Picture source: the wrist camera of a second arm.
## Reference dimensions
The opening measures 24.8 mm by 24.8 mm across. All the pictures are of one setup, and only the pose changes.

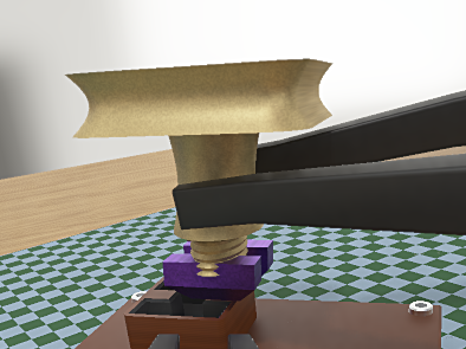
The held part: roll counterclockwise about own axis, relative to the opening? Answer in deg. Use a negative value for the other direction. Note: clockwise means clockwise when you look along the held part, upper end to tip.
4.0
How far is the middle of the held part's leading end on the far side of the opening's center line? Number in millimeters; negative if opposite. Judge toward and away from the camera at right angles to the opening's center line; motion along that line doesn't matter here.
-4.7
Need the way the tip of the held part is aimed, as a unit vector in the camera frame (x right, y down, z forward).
[0.05, 0.94, 0.33]

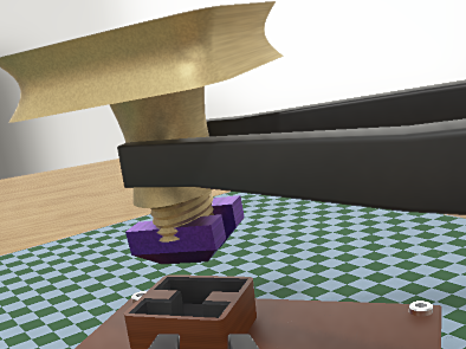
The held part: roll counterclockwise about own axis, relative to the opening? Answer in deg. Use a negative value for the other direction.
0.0
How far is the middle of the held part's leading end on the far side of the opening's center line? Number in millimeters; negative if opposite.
-0.9
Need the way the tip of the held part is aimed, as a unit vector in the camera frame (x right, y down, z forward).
[0.20, 0.90, 0.39]

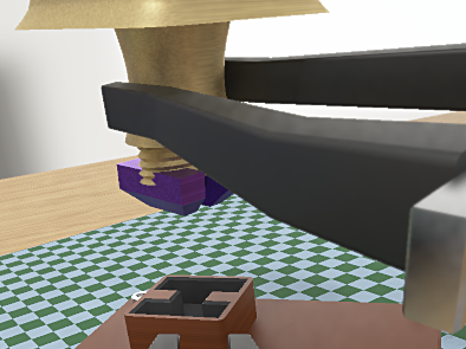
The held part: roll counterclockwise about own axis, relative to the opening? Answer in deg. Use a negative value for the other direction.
-24.1
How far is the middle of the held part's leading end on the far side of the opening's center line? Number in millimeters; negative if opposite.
-0.9
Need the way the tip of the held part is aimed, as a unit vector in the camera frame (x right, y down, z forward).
[0.05, 0.90, 0.44]

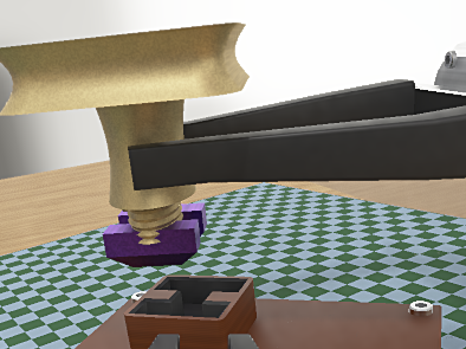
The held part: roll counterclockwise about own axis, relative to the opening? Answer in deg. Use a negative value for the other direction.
14.5
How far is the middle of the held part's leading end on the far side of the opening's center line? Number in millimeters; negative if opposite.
3.2
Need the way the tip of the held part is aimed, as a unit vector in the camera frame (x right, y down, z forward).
[0.10, 0.91, 0.40]

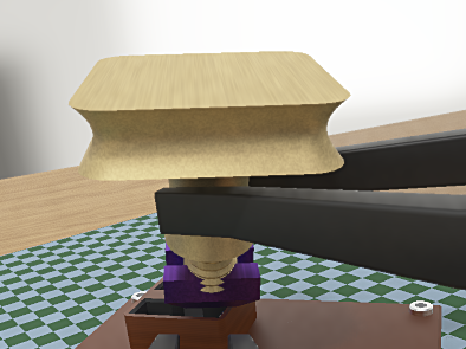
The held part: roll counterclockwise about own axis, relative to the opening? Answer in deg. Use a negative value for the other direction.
21.8
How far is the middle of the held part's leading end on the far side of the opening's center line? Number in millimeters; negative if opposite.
-5.5
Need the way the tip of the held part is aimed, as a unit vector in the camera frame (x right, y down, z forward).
[0.02, 0.85, 0.52]

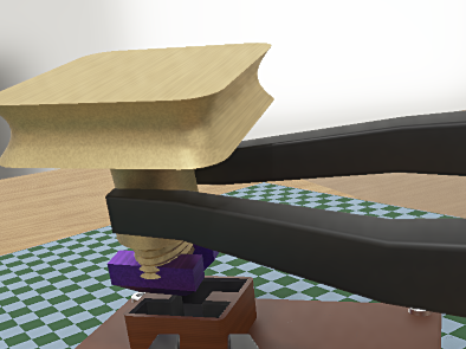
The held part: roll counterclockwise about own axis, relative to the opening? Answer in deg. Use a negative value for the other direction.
2.0
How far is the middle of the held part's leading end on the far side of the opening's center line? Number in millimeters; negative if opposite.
1.9
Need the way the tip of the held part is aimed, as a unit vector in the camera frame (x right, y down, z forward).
[0.10, 0.85, 0.52]

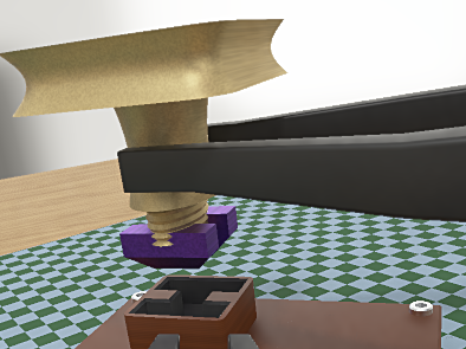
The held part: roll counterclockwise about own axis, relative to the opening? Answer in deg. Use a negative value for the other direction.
0.0
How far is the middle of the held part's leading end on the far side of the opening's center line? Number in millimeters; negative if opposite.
0.0
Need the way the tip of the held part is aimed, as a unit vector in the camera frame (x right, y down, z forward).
[0.12, 0.92, 0.38]

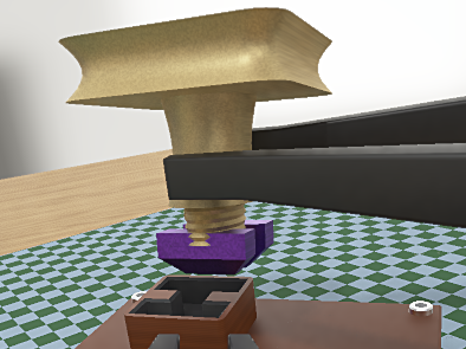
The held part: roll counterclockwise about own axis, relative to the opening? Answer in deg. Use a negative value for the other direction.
-1.3
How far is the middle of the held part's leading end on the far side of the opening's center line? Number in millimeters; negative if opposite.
-4.3
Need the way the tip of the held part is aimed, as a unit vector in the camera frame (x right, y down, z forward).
[0.06, 0.97, 0.24]
